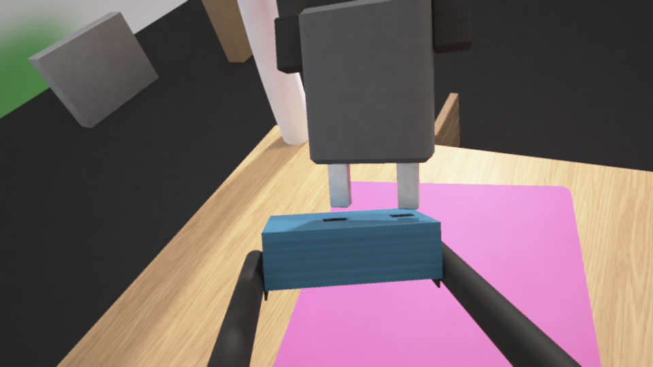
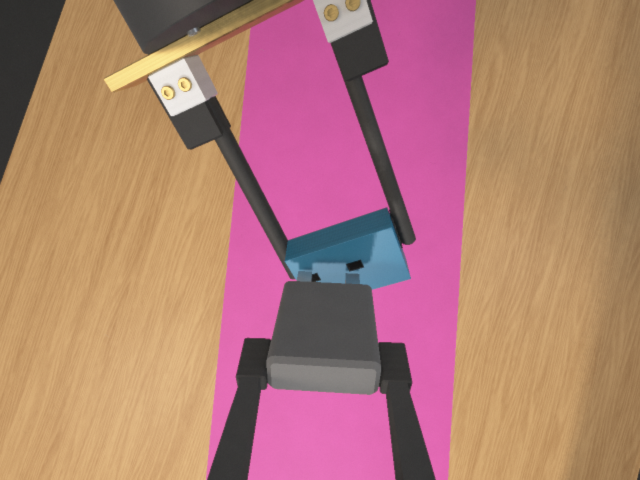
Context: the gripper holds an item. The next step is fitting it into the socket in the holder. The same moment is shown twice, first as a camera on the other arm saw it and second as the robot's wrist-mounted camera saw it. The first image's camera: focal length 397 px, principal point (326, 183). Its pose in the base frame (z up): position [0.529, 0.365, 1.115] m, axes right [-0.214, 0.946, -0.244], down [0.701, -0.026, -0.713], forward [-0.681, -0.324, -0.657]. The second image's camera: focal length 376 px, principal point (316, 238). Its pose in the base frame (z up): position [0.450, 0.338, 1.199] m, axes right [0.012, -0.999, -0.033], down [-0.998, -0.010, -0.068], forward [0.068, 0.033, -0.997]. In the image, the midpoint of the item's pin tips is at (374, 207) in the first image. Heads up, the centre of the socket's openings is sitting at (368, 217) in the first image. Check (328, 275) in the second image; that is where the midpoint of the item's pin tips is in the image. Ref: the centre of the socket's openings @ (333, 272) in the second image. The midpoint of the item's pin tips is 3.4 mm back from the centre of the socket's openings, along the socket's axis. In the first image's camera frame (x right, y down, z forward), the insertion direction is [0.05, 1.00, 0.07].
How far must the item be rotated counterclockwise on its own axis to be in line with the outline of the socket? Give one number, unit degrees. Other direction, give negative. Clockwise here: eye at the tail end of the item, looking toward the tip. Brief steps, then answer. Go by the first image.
Across its tip, its midline runs from (332, 206) to (419, 208)
Matched to the socket, that would run from (330, 211) to (417, 203)
So it's rolled about 24° clockwise
Final answer: 24
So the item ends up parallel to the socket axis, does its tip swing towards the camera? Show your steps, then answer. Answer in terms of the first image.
Tip at (374, 207)
50 mm back along its center line: (366, 43)
If it were straight, that would be at (367, 47)
The difference has a component of 6.0 px towards the camera
At about 0.89 px/mm, that's 6.0 / 0.89 = 6.7 mm
Its tail end leans asin(6.7 / 50) = 8° that way, so its tip points away from the camera
Final answer: Yes
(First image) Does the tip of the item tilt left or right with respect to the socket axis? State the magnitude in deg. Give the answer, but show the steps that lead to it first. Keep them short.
Tip at (374, 207)
50 mm back along its center line: (366, 43)
If it were straight, that would be at (367, 47)
The difference has a component of 0.6 px left
At about 3.34 px/mm, that's 0.6 / 3.34 = 0.2 mm
Its tail end leans asin(0.2 / 50) = 0° that way
Final answer: 0 deg
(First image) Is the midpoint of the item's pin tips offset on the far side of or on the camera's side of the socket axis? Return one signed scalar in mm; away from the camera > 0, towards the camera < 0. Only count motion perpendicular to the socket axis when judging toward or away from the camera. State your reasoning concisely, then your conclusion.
The first image: tip at (374, 207), socket at (368, 217)
The second image: tip at (328, 275), socket at (333, 272)
Let g be the gap along the axis, d the offset away from the first image's camera, and s the offset to the right in the first image
s ≈ 1.9 mm
In the first image it looks 3.1 mm out along the axis: 0.99 g + 0.16 d = 3.1
In the second image it looks 1.4 mm out along the axis: 0.66 g + 0.74 d + 0.15 s = 1.4
Solving: g = 3.4 mm, d = -1.5 mm
Final answer: -1.5
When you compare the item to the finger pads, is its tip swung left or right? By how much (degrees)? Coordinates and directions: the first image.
2 deg left
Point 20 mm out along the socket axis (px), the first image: (365, 155)
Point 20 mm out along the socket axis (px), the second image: (333, 302)
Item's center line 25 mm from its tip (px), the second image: (326, 309)
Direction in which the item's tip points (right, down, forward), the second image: [0.06, -0.47, 0.88]
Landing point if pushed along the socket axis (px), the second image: (328, 270)
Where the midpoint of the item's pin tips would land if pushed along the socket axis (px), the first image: (374, 218)
